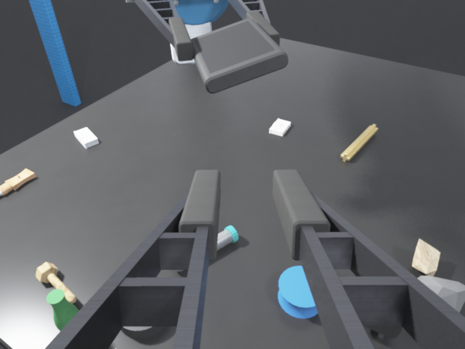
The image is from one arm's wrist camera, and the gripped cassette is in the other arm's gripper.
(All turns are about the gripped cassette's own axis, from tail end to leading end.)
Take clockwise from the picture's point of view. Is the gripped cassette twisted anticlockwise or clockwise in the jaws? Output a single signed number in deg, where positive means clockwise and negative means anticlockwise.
-14
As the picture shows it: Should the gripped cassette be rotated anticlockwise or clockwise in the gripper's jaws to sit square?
Clockwise
